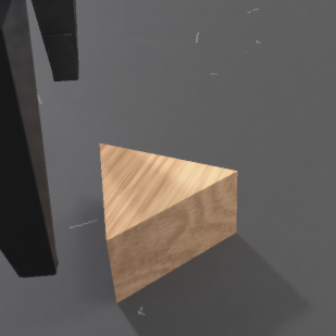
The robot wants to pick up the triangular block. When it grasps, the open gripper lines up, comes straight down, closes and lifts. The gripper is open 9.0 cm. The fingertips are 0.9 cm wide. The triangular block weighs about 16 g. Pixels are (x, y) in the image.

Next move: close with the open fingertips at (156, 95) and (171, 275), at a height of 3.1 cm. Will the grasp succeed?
No.
